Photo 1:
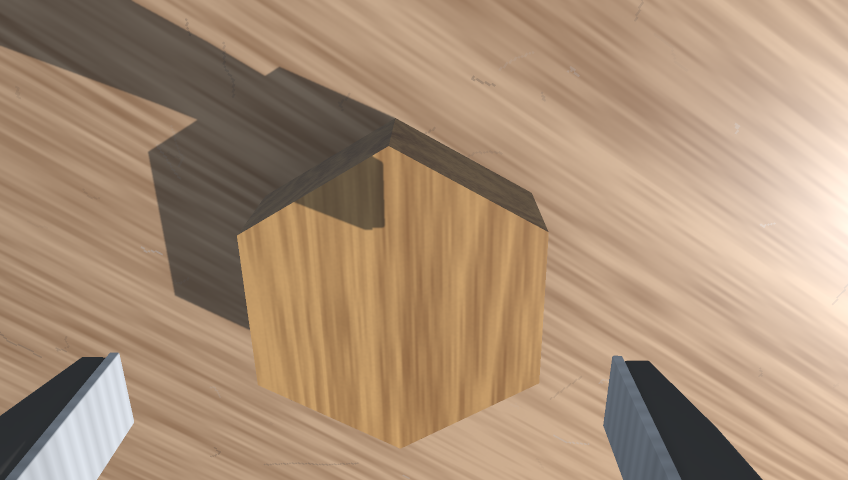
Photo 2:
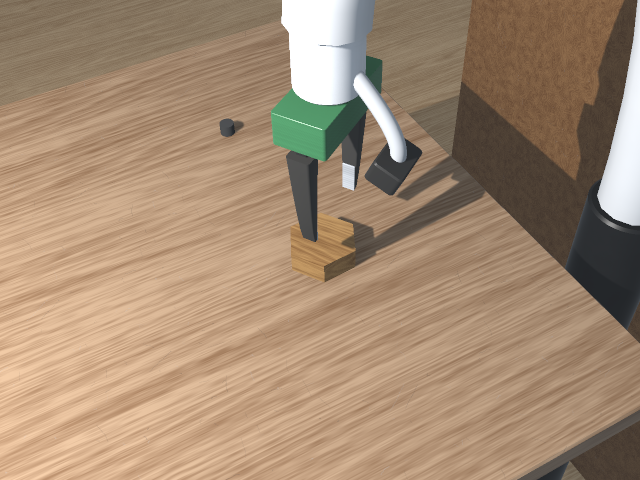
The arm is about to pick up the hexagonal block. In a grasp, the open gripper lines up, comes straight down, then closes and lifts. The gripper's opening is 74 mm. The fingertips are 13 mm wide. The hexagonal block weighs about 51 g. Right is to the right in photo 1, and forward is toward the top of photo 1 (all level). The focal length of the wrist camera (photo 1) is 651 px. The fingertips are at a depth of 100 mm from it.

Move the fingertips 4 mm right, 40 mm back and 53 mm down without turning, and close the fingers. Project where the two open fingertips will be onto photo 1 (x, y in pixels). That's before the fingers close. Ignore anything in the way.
(260, 392) and (552, 394)

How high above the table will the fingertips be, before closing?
10 mm

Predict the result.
It slips out as the fingers close.
